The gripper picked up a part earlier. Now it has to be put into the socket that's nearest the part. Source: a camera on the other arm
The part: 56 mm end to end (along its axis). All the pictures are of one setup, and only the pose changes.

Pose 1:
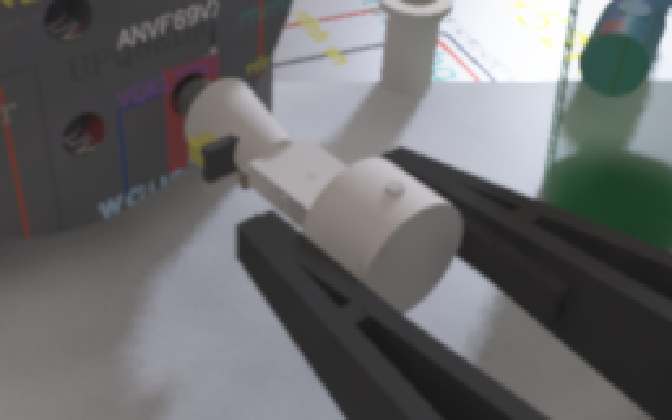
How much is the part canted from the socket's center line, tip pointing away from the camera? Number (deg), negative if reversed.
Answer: 0.0
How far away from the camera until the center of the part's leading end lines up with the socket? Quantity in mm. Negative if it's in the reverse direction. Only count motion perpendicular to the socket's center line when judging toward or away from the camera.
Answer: 0
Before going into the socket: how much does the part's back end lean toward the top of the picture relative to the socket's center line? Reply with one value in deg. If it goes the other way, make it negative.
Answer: 0.0

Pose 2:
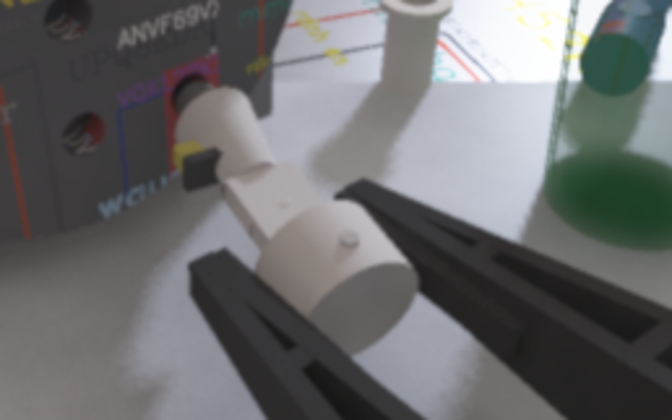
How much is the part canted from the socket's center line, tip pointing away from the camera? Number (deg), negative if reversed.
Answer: 2.0
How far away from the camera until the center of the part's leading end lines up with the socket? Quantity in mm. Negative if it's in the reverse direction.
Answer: 0
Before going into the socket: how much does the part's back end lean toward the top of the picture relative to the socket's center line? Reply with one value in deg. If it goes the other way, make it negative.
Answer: -10.8

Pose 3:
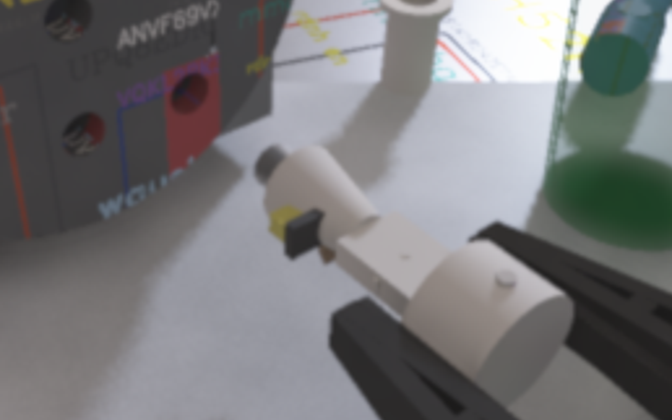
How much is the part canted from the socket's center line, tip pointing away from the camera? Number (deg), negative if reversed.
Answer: 0.0
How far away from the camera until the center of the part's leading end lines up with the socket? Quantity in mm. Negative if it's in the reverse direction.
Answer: -2
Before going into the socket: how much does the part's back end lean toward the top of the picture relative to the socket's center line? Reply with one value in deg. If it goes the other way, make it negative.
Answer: 0.0

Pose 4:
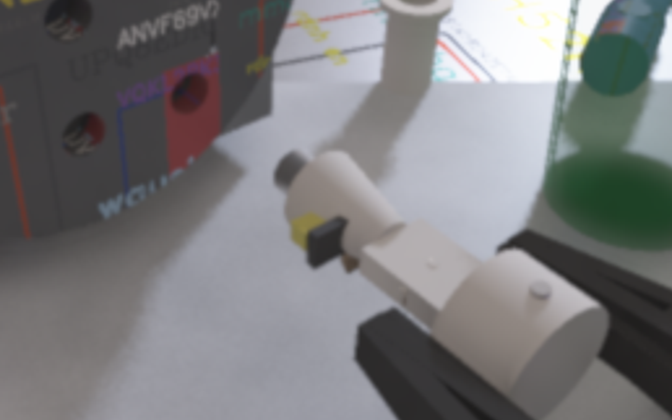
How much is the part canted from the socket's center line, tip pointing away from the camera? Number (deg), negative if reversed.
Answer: 0.1
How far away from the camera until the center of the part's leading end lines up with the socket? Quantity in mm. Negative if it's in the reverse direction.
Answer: 0
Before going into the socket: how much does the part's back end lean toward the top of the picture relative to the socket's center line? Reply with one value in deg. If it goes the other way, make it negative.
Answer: 0.1
